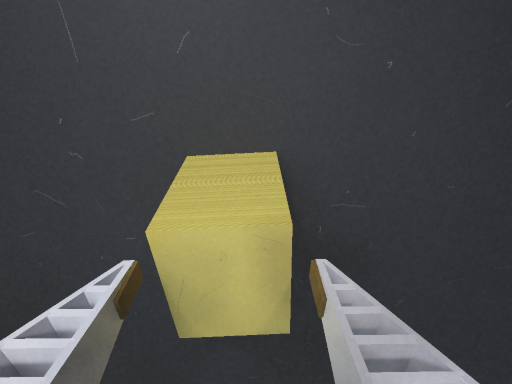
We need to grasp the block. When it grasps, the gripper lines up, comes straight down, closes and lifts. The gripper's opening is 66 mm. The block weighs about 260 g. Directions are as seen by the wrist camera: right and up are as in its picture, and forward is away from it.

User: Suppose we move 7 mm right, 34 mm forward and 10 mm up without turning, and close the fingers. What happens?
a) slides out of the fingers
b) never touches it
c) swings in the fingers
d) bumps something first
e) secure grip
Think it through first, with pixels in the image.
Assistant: Open fingertips: (182, 230) and (309, 230)
Their height above the table: 48 mm
Way in: a finger hits the block at (166, 280).
Answer: d
